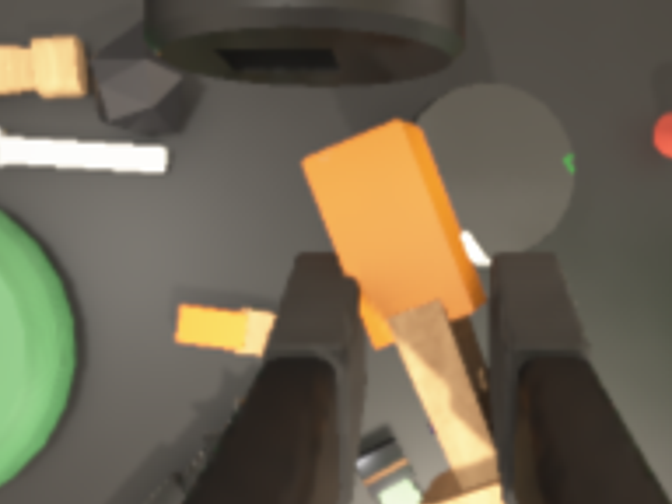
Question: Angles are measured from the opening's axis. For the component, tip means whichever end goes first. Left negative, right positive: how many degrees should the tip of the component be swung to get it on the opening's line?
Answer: 21°
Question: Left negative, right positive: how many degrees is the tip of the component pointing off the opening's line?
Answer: -21°
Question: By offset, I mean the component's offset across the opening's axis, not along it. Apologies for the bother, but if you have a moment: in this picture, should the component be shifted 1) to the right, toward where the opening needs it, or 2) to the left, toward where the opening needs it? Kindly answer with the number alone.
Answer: 2
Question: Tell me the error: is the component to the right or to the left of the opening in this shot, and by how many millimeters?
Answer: To the right, 10.1 millimeters
